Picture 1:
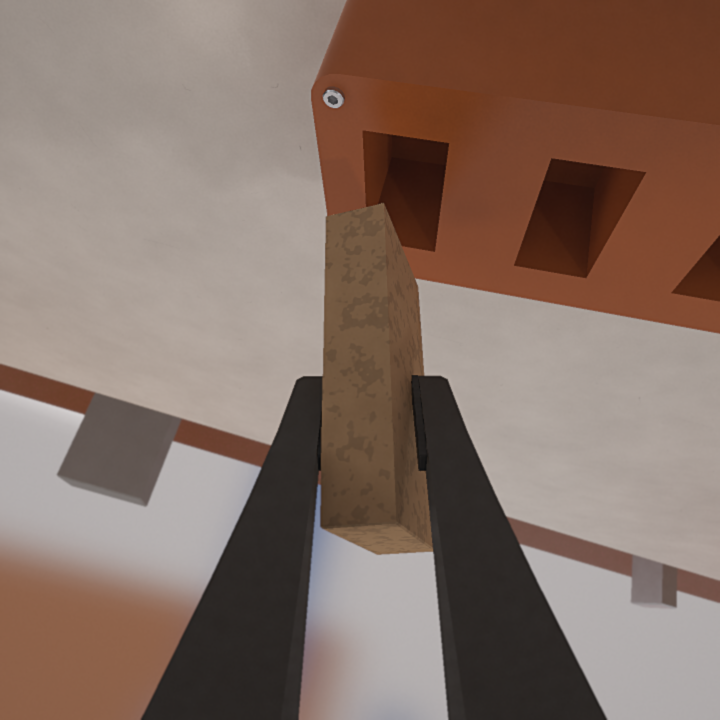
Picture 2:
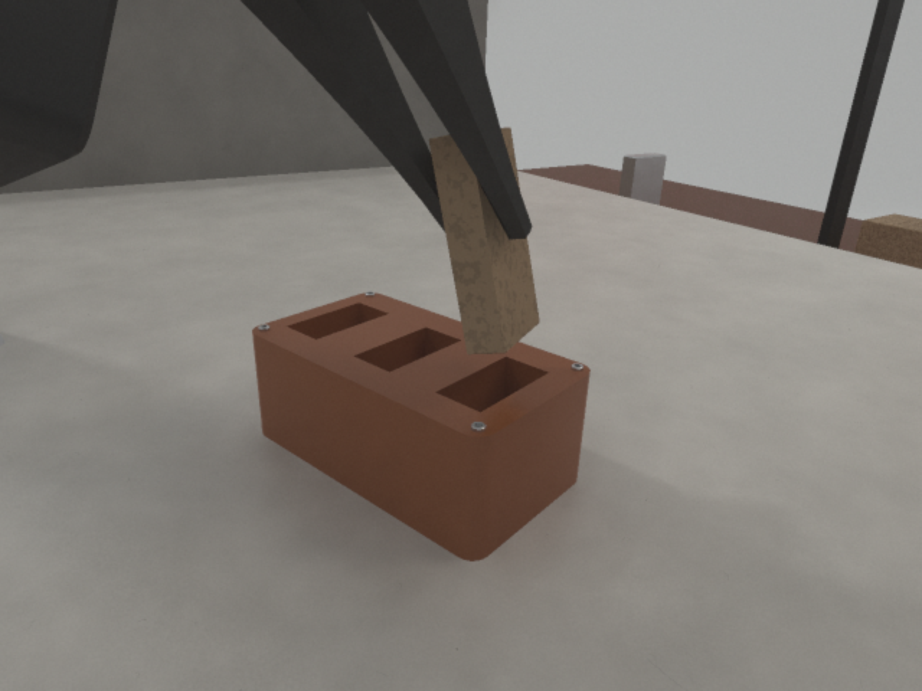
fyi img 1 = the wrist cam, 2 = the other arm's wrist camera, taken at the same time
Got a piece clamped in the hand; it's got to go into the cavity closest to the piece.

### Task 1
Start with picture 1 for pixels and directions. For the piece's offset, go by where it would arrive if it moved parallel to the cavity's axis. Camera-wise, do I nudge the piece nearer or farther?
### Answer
nearer

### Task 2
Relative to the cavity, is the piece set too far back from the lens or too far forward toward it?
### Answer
Too far back from the lens, 1.4 mm.

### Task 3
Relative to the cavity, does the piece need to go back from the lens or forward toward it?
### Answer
Forward toward the lens, 1.4 mm.

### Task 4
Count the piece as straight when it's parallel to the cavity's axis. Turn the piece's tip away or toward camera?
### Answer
toward

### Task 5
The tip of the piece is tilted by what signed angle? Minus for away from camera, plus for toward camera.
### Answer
-3.6°

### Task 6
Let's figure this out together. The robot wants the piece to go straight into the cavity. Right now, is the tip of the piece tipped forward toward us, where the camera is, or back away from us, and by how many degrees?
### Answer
Back away from us, 3.6 degrees.

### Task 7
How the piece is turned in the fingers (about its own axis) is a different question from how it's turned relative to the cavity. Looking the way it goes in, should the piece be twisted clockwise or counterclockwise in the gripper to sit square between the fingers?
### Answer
It should be twisted clockwise in the gripper.

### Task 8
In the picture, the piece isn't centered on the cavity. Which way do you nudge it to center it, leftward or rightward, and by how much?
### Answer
Rightward, 2.8 mm

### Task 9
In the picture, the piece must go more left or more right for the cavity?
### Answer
More right

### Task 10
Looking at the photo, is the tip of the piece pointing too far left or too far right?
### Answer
It's pointing too far left.

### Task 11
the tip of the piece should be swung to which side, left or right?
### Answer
right

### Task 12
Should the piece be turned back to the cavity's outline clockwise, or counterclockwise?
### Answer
clockwise

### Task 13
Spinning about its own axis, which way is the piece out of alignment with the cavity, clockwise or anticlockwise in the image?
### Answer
It's out anticlockwise.
